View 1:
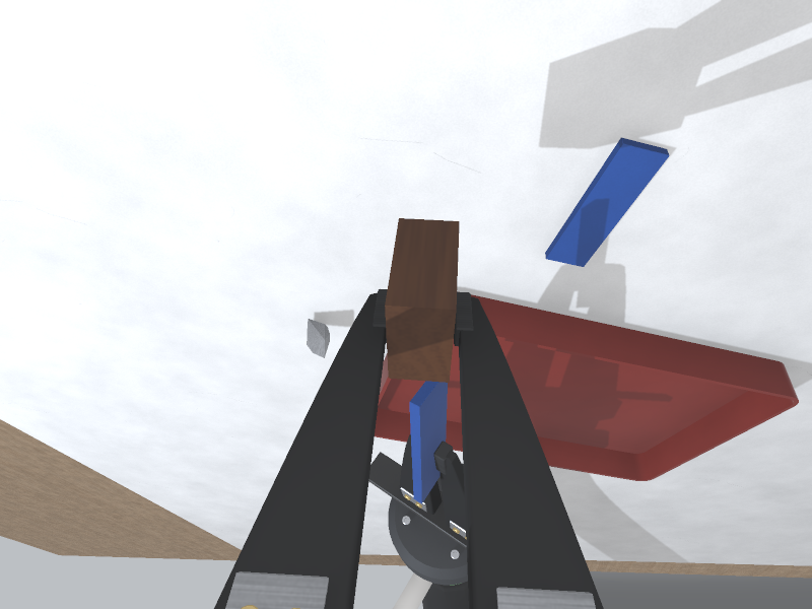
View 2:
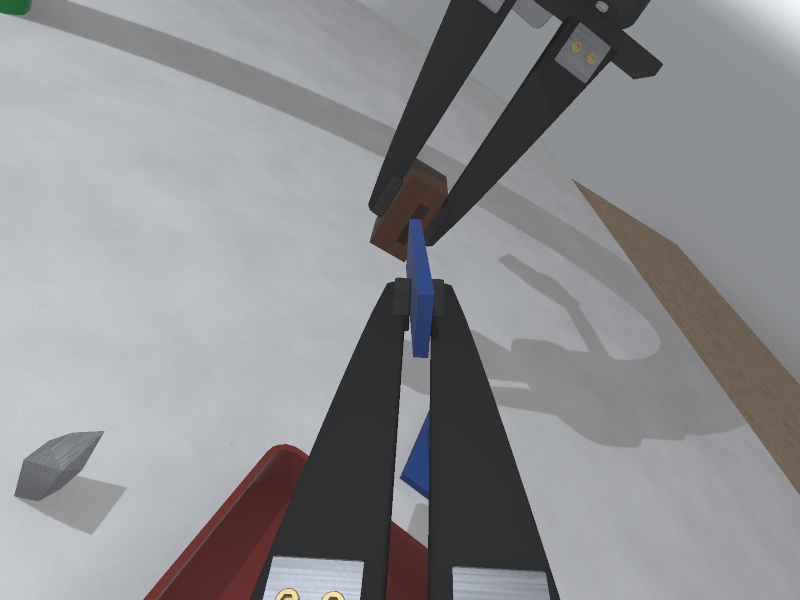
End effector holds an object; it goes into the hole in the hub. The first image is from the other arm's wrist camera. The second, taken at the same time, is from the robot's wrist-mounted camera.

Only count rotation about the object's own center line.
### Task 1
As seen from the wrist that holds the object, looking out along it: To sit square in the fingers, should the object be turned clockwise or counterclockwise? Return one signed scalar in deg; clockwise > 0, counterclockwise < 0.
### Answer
-2

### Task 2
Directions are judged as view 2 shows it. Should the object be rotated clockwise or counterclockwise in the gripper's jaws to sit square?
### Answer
counterclockwise

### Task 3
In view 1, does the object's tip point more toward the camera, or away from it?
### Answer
toward

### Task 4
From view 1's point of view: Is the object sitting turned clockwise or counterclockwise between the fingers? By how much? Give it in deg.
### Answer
2° counterclockwise
